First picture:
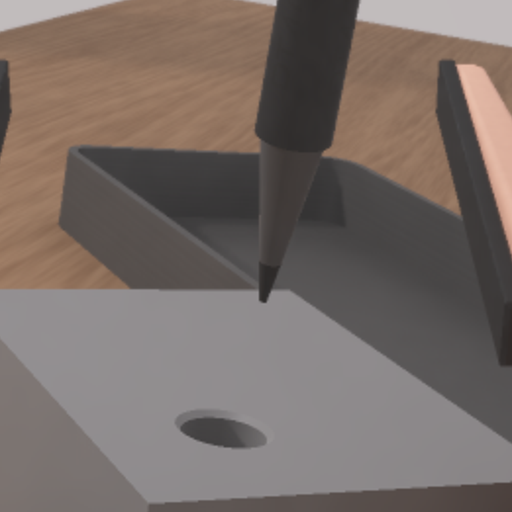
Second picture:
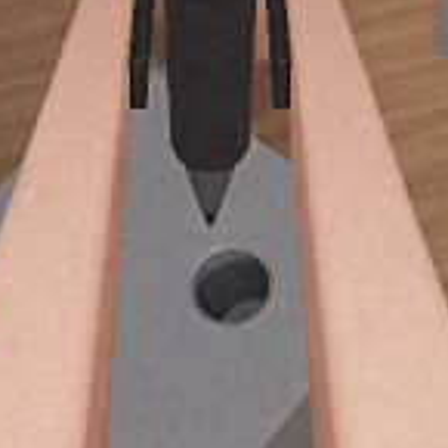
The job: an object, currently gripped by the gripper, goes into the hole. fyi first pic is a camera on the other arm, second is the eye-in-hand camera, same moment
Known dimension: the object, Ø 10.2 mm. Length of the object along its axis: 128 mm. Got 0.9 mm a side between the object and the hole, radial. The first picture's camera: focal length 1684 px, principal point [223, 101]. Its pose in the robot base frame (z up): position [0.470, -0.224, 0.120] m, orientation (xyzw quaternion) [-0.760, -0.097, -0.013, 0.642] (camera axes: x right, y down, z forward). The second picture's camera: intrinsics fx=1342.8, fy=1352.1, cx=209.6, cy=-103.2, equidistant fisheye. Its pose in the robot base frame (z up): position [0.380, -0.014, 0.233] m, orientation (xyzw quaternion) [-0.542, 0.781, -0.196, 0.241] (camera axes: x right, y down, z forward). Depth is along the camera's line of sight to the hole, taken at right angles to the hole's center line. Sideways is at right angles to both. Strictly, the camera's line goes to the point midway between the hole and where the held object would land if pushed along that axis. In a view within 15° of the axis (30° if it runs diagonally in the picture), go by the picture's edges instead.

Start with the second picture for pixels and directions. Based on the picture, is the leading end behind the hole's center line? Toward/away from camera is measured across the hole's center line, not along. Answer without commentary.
Yes

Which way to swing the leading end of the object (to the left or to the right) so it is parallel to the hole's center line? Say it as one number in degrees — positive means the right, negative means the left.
+11

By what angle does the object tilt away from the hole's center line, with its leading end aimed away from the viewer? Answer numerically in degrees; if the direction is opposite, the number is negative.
-1
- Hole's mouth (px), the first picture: [224, 428]
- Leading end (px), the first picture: [263, 301]
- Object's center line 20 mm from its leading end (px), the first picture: [288, 165]
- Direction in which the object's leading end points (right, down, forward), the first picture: [-0.15, 0.92, 0.35]
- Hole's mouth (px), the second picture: [230, 283]
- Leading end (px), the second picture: [210, 222]
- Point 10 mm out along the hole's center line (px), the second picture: [220, 261]
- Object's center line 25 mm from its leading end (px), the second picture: [210, 134]
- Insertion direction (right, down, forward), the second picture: [0.16, 0.57, 0.81]
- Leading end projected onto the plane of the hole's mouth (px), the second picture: [230, 266]
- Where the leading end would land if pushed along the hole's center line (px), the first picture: [242, 433]

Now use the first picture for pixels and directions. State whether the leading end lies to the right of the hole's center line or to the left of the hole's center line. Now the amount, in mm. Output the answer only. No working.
Right, 3 mm

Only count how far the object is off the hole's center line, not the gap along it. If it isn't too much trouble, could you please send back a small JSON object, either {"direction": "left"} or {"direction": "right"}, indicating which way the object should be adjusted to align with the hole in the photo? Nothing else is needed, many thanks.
{"direction": "left"}
